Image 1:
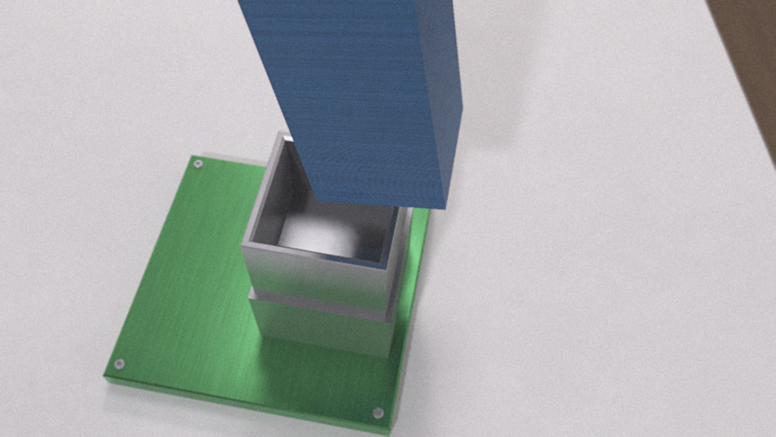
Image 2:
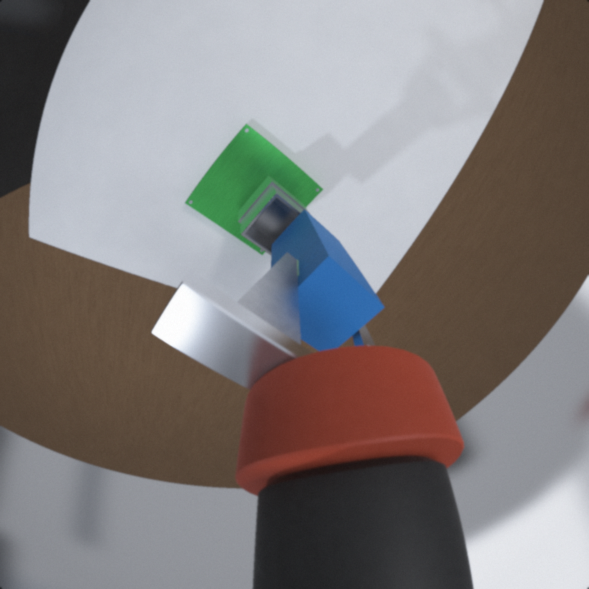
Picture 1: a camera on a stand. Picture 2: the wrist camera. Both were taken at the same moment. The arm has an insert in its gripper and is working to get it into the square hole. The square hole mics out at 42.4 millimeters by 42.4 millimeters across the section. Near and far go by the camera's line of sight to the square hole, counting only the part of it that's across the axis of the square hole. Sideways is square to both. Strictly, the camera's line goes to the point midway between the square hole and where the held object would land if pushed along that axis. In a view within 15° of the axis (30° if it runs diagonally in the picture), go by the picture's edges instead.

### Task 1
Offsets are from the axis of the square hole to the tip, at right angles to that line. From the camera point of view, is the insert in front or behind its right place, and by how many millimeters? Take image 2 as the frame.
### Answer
Behind, 13.3 mm

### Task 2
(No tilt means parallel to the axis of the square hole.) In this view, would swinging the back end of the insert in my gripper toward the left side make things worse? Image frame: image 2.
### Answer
Yes

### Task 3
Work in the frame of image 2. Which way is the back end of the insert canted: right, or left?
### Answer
It's canted left.

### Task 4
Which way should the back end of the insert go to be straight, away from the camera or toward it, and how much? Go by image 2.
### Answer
Away from the camera, 9 degrees.

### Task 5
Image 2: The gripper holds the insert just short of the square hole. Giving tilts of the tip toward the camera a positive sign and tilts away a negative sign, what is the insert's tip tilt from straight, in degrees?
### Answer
-9°

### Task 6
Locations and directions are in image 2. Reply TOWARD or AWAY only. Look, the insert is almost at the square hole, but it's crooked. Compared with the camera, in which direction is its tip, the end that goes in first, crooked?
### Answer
AWAY

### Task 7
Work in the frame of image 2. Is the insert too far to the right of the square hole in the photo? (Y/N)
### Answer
Y
